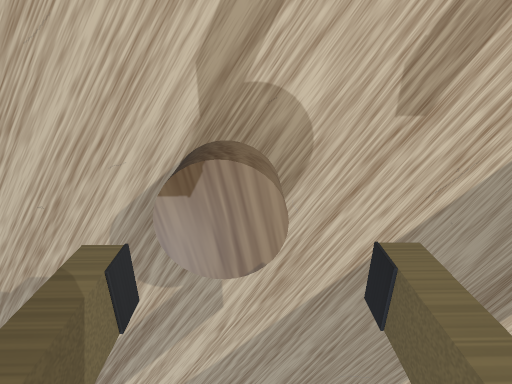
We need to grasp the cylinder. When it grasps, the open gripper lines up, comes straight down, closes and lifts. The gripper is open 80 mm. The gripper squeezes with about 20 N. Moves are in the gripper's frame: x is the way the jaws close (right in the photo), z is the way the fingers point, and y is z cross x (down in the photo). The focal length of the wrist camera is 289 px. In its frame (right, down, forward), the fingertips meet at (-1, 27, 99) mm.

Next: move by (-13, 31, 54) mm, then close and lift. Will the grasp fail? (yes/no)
yes

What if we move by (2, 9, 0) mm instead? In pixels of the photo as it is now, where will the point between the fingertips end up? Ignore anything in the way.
(259, 292)
